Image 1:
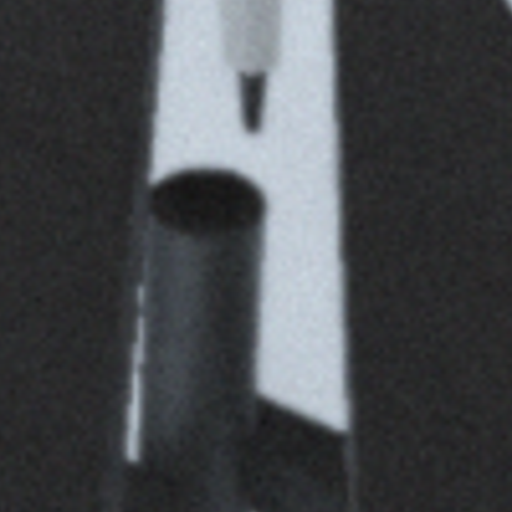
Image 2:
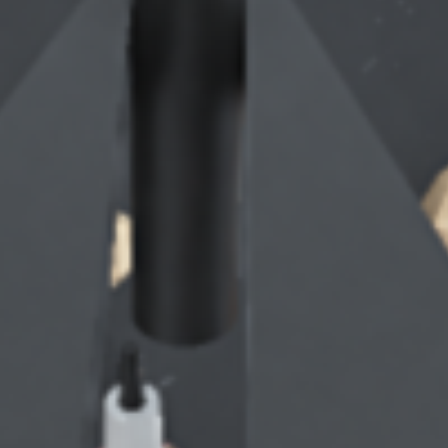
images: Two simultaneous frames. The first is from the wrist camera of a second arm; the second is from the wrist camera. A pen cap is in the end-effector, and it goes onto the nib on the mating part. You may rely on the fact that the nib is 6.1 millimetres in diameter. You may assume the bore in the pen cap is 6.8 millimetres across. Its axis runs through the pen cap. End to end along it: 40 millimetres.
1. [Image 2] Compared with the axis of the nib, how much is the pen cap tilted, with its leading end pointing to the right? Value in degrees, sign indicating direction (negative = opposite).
-2

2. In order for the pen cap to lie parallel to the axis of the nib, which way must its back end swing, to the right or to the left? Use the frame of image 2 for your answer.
Left

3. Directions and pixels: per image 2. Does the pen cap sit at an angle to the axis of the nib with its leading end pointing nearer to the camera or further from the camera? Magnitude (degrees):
2 deg nearer

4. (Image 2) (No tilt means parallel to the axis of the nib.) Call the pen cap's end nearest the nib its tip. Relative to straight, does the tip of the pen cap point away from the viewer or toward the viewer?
toward

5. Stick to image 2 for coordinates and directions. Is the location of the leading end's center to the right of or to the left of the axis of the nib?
Right

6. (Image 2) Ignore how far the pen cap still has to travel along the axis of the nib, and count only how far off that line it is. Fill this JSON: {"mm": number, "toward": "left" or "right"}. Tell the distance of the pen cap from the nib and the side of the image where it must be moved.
{"mm": 5.5, "toward": "left"}
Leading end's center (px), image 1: [207, 198]
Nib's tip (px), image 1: [252, 128]
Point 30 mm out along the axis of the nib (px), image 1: [254, 417]
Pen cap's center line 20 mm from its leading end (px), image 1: [197, 392]
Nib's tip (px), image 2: [129, 347]
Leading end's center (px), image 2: [184, 313]
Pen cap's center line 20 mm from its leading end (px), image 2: [186, 141]
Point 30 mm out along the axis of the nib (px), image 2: [119, 96]
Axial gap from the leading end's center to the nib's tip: 4.4 mm
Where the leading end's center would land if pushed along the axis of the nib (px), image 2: [184, 348]
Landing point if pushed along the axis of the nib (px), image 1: [206, 153]
